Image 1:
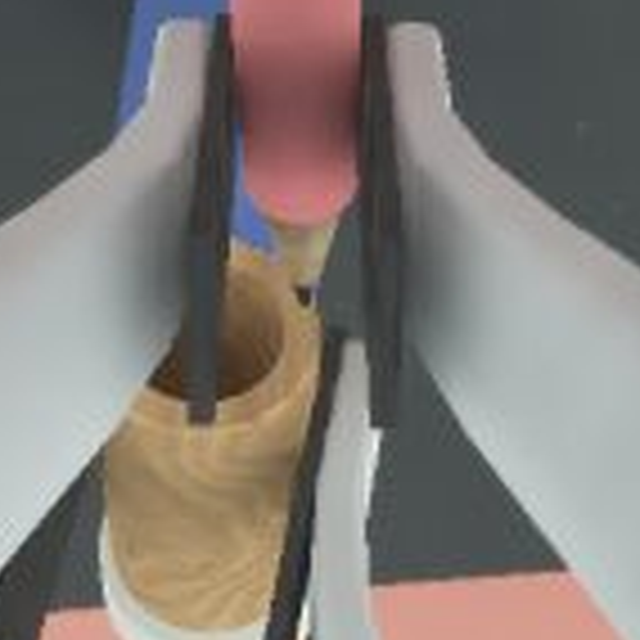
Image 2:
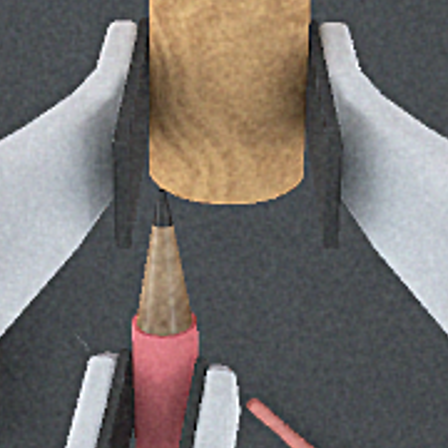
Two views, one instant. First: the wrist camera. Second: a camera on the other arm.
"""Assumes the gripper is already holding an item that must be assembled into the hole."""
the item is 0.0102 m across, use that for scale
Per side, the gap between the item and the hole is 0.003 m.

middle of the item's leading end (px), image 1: (304, 302)
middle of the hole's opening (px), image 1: (202, 330)
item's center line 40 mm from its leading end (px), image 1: (296, 47)
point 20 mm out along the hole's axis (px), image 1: (197, 209)
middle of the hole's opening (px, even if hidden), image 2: (226, 171)
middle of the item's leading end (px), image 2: (162, 190)
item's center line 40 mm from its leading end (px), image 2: (166, 424)
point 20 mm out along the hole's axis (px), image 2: (224, 290)
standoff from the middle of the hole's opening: 4.3 mm
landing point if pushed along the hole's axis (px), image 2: (162, 164)
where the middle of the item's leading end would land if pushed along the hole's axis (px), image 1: (304, 327)
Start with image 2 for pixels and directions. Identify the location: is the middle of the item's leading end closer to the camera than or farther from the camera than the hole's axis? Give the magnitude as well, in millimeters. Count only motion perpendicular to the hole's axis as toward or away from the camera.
farther, 2.5 mm
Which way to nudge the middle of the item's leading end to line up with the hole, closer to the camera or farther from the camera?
closer
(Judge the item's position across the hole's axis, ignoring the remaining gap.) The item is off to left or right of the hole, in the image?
Left
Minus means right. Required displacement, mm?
-9.6 mm
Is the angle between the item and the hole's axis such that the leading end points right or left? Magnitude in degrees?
left, 1.2 deg
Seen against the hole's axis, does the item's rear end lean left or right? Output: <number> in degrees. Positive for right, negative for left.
1.2
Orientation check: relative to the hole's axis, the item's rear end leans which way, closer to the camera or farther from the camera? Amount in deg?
closer, 3.0 deg
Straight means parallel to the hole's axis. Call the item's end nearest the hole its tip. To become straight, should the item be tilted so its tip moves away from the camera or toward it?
It should be tilted so its tip moves toward the camera.
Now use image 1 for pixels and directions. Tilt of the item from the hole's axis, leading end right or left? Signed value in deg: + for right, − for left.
1.8
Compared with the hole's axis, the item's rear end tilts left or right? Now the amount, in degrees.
left, 1.8 deg
